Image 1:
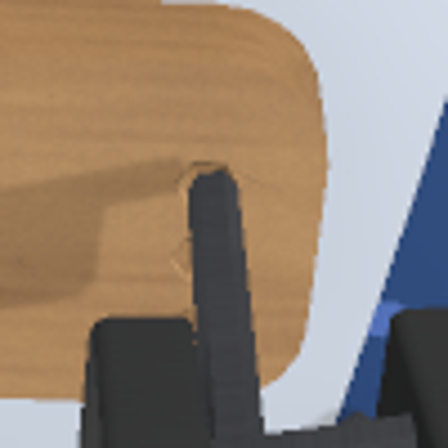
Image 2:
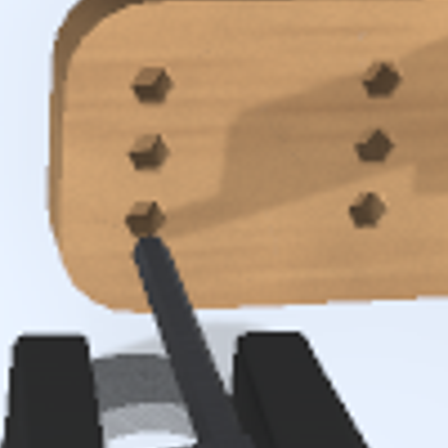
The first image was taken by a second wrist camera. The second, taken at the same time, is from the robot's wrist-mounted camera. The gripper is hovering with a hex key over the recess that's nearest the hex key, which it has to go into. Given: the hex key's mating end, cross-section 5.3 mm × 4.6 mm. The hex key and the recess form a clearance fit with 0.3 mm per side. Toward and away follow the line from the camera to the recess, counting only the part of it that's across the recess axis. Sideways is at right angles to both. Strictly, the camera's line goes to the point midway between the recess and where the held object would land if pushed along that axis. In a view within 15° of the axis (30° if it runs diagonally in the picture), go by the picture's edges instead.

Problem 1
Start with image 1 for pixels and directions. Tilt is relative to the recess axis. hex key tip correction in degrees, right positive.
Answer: 2
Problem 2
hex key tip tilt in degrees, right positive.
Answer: -2
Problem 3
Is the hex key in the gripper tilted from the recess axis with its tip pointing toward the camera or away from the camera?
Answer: away
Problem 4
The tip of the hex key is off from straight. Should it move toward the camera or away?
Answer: toward
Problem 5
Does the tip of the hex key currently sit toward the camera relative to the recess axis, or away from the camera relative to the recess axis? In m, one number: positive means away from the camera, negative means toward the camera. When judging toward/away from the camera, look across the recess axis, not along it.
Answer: -0.0025
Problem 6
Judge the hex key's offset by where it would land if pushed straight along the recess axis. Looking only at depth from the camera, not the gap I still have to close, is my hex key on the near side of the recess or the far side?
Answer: It's on the near side.
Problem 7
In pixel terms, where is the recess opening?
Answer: (206,184)
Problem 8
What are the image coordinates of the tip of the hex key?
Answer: (212,188)
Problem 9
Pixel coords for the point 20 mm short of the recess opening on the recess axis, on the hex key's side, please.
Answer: (210,308)
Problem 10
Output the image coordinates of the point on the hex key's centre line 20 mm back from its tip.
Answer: (222,306)
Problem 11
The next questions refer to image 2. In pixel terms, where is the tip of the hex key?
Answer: (149,249)
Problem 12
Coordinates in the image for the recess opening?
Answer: (146,219)
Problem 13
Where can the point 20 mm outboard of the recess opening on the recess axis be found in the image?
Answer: (182,292)
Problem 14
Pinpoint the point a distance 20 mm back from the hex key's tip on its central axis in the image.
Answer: (182,336)
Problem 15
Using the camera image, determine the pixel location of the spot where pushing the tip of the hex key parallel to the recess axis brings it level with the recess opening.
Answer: (142,235)
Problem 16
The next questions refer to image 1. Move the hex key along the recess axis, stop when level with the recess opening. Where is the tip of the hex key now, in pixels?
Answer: (211,165)
